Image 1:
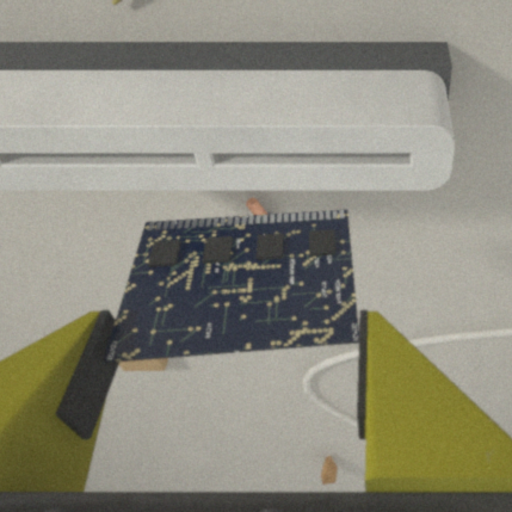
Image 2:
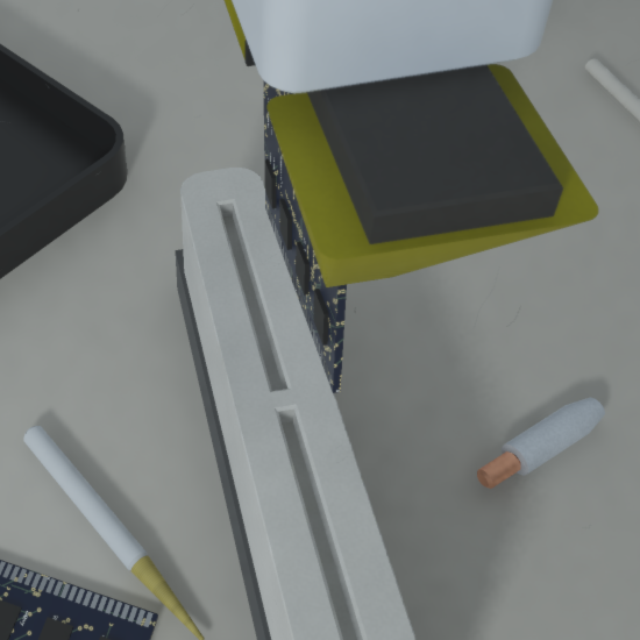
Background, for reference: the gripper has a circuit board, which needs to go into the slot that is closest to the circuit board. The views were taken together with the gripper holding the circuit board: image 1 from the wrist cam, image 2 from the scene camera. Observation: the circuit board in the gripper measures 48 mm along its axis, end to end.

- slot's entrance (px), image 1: (312, 160)
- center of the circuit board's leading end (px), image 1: (248, 217)
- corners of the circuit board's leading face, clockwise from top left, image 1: (148, 221), (344, 209), (345, 213), (150, 225)
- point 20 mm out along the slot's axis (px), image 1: (306, 202)
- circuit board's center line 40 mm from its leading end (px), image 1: (237, 324)
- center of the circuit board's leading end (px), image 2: (299, 292)
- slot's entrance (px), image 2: (250, 287)
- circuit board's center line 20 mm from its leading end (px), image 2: (300, 226)
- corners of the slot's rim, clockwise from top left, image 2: (219, 203), (232, 201), (288, 387), (272, 389)
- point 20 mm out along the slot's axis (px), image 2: (252, 233)
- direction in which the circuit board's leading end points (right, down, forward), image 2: [0.13, 0.74, 0.66]
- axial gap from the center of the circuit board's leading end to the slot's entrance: 18 mm
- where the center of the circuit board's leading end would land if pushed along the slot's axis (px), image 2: (295, 340)
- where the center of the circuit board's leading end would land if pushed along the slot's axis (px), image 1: (257, 178)
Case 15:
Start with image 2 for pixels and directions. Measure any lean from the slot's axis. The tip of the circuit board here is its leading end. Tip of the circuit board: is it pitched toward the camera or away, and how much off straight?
Toward, 5°
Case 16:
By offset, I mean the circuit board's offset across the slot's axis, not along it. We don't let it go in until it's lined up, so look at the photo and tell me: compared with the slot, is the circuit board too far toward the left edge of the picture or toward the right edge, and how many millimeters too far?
Toward the right edge, 11 mm
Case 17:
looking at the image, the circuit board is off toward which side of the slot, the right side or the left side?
the right side
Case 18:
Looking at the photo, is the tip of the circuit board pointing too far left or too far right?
It's pointing too far right.
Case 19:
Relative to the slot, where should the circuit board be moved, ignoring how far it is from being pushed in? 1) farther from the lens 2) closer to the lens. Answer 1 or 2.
1
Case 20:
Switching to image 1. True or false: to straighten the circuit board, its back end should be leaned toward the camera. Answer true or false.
false
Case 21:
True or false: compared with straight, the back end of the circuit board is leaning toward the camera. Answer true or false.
true
